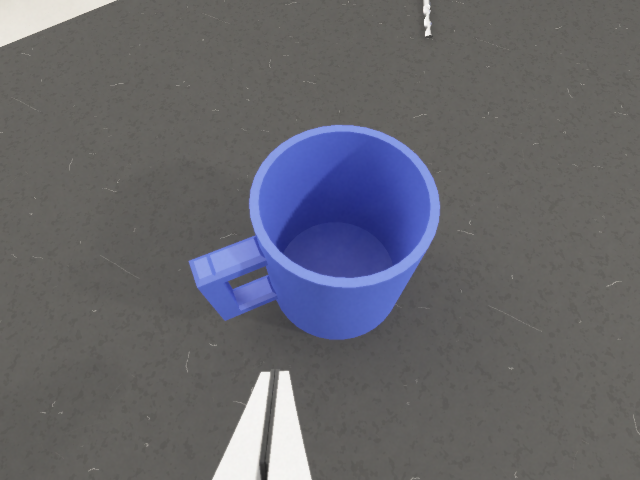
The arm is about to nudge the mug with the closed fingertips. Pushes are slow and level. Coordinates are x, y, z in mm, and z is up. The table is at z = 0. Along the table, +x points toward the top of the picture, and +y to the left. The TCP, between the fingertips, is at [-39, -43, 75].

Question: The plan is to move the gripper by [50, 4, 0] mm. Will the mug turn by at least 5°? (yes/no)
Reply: yes
